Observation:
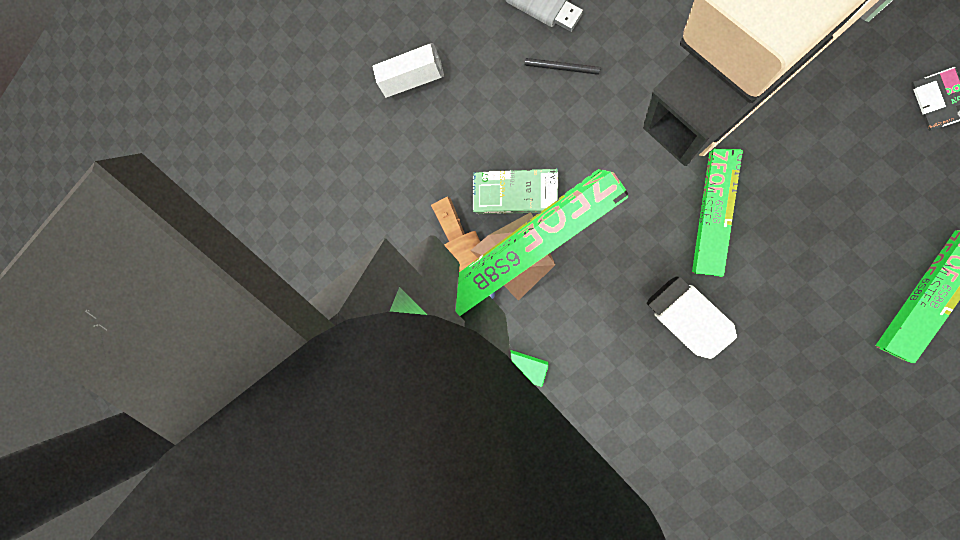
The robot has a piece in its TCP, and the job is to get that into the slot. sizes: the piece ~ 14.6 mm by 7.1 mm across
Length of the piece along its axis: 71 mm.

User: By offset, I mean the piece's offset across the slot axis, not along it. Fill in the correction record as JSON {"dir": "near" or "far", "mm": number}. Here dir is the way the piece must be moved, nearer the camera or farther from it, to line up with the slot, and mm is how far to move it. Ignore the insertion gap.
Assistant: {"dir": "near", "mm": 3}

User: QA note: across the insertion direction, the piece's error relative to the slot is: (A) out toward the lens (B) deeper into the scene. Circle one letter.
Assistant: B

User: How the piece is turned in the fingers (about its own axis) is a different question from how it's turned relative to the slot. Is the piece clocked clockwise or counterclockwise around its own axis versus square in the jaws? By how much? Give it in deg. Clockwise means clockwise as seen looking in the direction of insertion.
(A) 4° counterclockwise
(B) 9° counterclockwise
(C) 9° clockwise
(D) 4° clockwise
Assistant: B

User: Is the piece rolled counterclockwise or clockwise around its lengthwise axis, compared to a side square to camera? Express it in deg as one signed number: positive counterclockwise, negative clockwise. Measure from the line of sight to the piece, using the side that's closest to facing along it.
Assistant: -11

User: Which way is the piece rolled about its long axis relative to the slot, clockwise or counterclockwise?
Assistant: Clockwise

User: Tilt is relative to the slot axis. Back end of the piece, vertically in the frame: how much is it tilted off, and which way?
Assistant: 8°, up

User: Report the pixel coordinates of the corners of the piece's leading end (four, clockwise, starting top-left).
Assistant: (601, 169), (613, 172), (628, 193), (614, 188)

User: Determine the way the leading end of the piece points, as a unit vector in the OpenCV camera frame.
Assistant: [0.78, -0.57, -0.25]

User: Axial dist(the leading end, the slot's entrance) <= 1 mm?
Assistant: No

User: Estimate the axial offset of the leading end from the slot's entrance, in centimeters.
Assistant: 1.5 cm

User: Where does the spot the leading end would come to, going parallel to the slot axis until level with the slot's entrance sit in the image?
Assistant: (664, 134)
